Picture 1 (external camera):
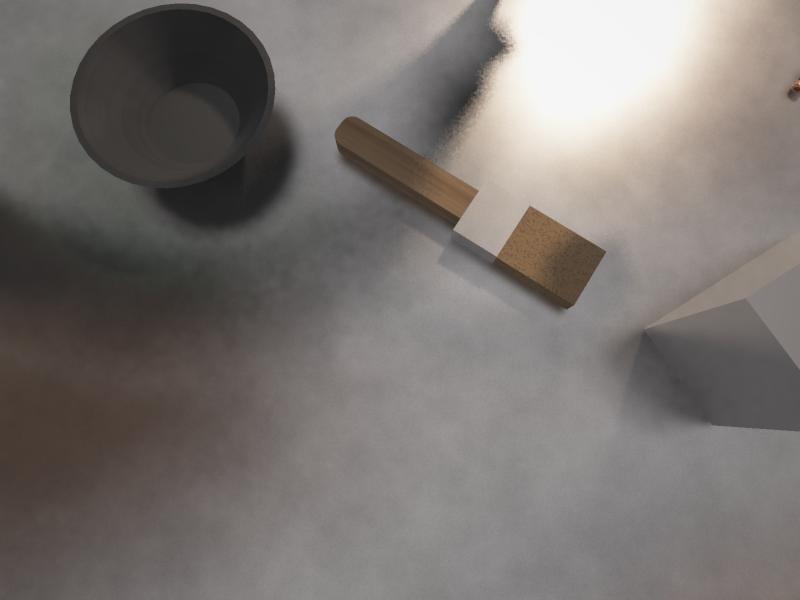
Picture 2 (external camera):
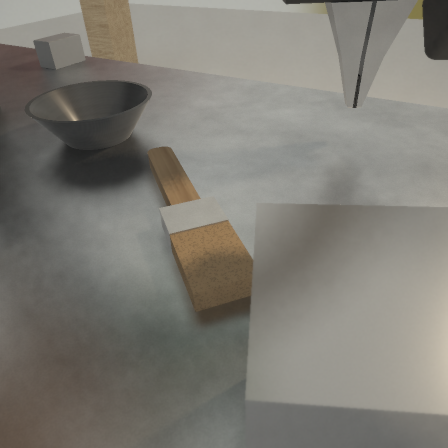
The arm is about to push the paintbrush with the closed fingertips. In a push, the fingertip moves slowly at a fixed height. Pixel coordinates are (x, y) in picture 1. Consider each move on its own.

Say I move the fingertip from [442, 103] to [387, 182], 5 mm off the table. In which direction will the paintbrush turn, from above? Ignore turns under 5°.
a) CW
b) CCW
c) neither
b

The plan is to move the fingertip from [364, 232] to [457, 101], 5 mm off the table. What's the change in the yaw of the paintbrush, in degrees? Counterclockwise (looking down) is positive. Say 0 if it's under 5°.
-42

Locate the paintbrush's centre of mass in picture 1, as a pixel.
[473, 211]
